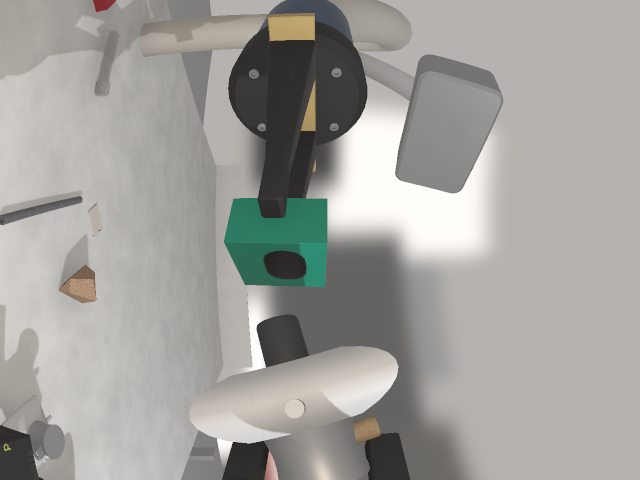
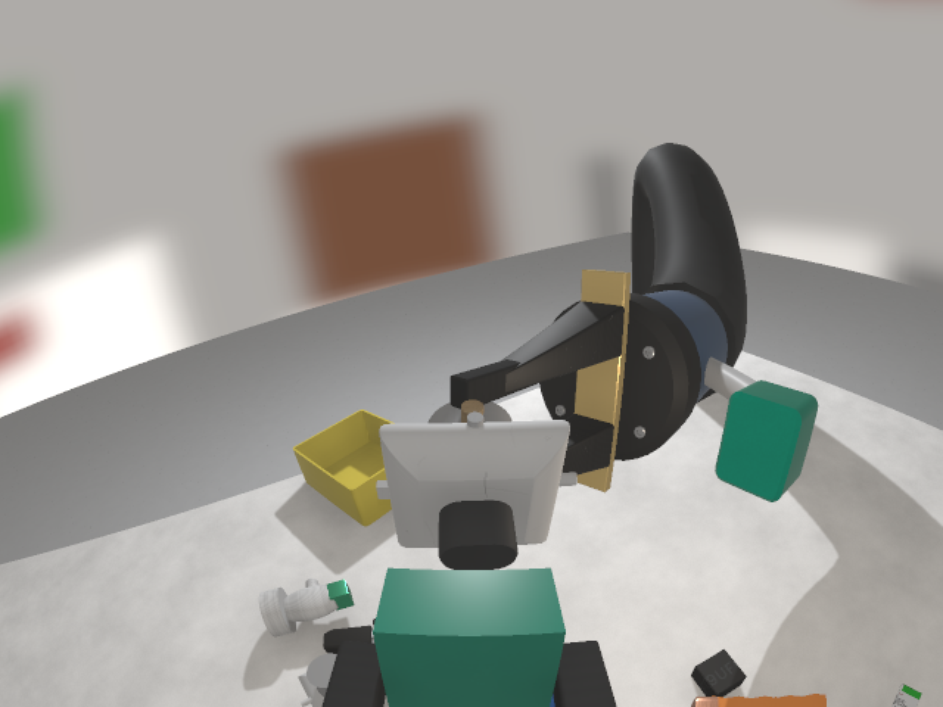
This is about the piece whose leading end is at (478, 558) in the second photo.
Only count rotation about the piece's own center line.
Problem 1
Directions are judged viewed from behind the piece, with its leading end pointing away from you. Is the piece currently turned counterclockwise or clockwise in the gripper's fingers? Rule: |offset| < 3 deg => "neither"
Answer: neither
